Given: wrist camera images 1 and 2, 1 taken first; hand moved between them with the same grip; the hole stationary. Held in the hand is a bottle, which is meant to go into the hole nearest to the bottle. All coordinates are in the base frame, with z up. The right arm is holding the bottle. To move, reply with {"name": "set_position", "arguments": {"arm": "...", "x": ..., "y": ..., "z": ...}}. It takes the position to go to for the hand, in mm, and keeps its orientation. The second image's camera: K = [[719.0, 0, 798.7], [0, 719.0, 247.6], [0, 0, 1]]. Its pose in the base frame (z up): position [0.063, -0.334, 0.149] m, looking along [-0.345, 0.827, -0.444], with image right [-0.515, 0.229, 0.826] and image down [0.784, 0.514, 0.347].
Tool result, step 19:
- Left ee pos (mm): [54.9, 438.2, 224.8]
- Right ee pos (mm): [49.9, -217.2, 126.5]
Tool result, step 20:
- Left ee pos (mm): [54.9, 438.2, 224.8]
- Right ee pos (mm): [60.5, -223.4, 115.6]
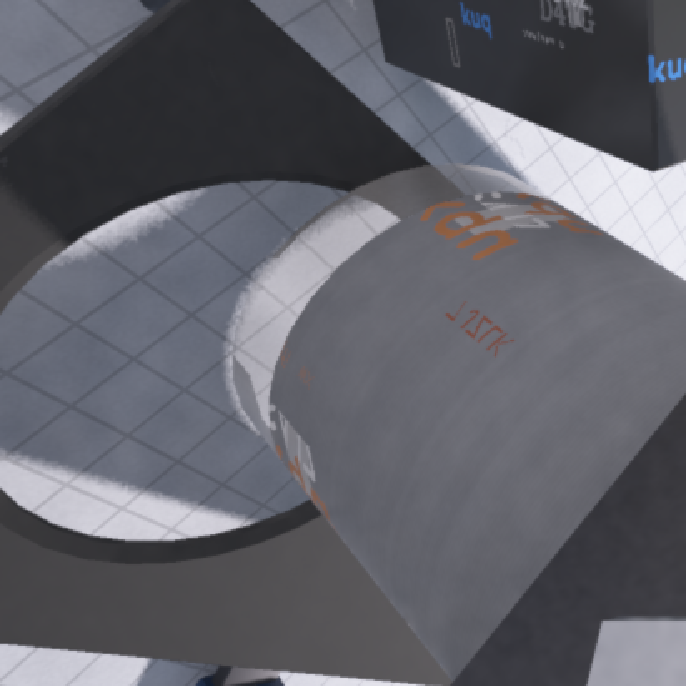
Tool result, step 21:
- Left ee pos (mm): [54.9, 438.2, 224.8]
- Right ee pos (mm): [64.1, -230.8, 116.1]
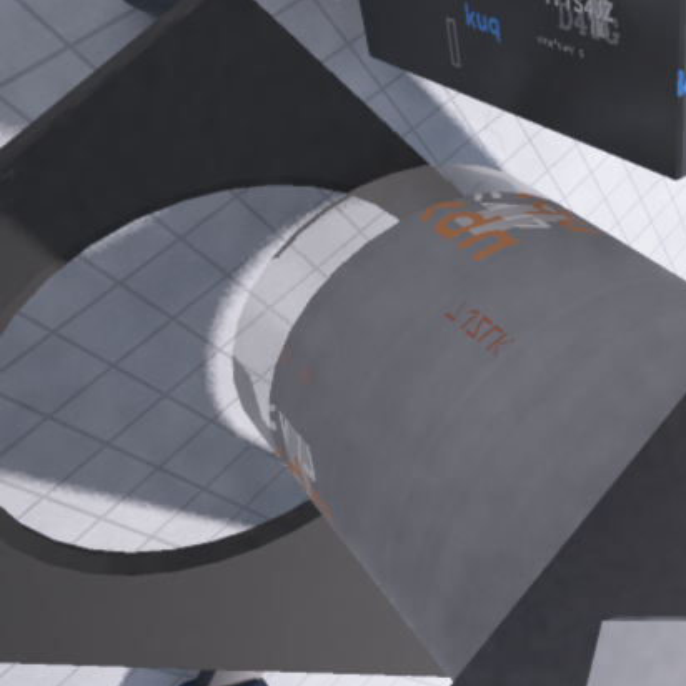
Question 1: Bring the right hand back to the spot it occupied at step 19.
{"name": "set_position", "arguments": {"arm": "right", "x": 49.9, "y": -217.2, "z": 126.5}}
